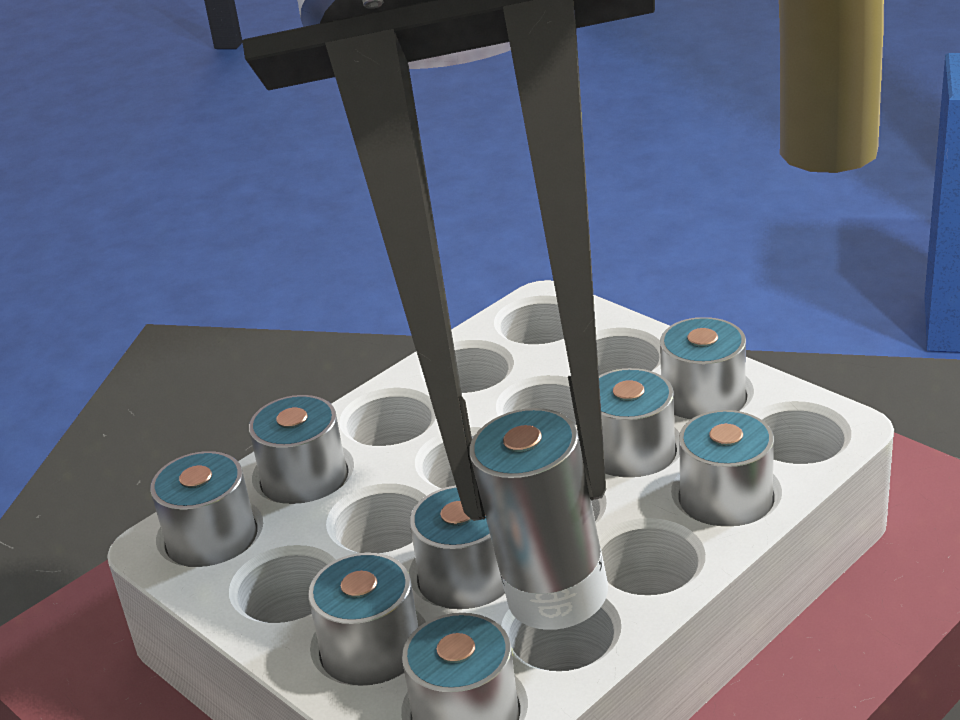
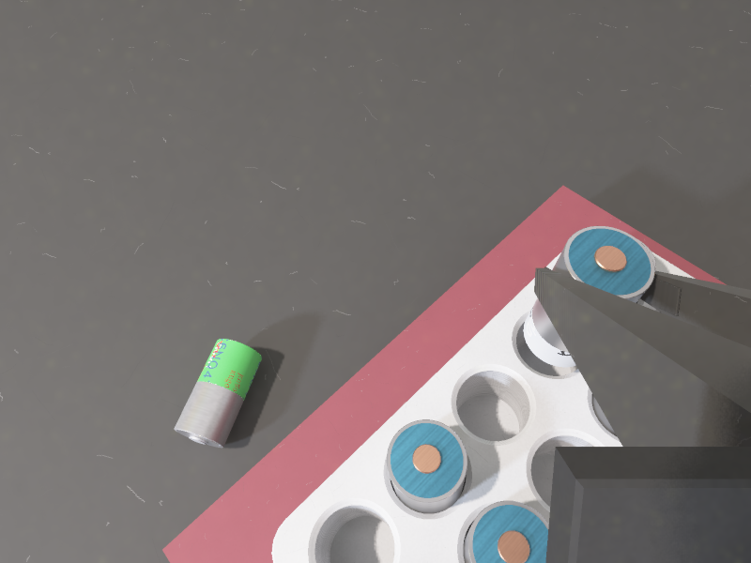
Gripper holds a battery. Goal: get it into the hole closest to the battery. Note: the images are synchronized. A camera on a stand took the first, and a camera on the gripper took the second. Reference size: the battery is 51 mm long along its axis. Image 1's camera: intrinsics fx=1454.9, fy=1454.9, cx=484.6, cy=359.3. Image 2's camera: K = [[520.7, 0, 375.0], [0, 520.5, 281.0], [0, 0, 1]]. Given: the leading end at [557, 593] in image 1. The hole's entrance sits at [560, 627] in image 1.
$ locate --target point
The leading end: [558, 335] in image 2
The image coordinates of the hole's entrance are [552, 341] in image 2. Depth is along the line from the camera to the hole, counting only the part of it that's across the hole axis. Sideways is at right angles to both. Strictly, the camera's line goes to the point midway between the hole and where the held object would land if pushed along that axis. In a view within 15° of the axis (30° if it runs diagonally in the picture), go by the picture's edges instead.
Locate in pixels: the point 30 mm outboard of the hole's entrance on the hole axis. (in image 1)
[552, 538]

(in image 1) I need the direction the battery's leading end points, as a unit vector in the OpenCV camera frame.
[0.19, 0.81, 0.56]

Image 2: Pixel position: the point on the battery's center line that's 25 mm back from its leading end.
[580, 302]

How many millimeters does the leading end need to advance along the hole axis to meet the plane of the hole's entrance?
9.9 mm

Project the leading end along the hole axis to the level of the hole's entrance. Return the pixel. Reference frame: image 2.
[553, 346]

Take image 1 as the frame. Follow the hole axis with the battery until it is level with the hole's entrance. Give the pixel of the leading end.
[560, 621]

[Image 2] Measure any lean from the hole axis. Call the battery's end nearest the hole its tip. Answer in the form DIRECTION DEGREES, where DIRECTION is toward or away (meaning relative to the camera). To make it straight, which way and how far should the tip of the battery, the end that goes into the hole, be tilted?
away 3

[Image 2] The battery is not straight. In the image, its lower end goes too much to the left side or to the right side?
left

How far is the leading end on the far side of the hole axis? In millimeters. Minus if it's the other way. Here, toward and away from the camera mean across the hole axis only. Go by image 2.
-1.7

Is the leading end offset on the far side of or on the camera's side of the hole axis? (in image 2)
camera's side
